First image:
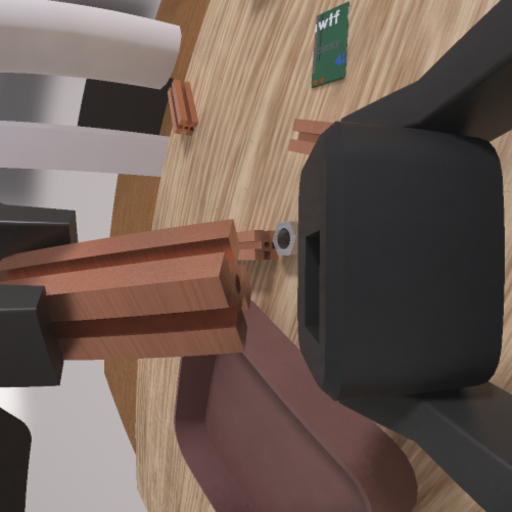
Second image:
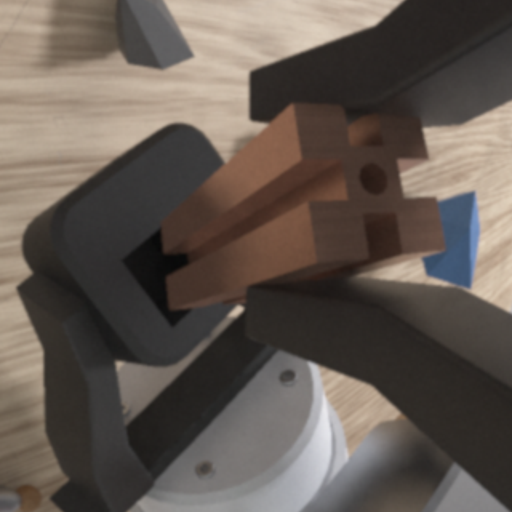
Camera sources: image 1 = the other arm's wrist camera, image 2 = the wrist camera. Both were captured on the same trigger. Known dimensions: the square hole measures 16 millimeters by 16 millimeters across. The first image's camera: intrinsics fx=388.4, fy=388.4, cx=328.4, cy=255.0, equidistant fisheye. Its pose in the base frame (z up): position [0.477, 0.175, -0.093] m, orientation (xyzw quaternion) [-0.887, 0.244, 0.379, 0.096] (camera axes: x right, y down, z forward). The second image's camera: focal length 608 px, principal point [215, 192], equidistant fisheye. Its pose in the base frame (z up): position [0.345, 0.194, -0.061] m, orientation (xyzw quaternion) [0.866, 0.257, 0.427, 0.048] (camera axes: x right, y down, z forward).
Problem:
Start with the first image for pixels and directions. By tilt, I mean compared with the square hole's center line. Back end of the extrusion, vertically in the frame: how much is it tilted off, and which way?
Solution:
6°, down
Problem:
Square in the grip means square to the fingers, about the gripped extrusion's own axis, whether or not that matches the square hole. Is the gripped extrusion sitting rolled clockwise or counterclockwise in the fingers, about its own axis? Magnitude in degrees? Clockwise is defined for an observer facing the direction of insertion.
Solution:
Counterclockwise, 3°
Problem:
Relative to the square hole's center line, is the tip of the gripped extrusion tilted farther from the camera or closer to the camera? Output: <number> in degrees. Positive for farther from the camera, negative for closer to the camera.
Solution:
-10
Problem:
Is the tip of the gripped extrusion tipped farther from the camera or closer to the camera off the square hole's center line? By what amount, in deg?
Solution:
Closer, 10°
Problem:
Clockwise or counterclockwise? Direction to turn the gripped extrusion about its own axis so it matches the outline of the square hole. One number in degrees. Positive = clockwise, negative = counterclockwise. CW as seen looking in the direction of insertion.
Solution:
-35
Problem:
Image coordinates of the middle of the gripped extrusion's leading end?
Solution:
[237, 284]
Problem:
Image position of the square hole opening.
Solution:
[311, 284]
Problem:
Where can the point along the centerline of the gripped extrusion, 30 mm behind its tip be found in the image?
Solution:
[81, 300]
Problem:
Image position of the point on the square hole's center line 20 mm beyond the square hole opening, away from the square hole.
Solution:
[185, 283]
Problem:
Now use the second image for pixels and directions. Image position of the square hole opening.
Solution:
[176, 268]
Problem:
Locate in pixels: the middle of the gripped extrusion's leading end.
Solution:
[207, 262]
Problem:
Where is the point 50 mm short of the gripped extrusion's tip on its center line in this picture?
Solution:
[364, 183]
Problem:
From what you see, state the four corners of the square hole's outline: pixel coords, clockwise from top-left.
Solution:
[120, 260], [181, 209], [227, 275], [172, 328]
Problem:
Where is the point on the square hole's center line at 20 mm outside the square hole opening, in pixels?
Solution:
[233, 257]
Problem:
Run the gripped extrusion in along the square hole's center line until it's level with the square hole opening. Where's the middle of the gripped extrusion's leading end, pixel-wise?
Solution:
[176, 268]
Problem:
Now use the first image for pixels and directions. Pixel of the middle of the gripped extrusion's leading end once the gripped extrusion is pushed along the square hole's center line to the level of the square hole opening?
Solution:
[311, 284]
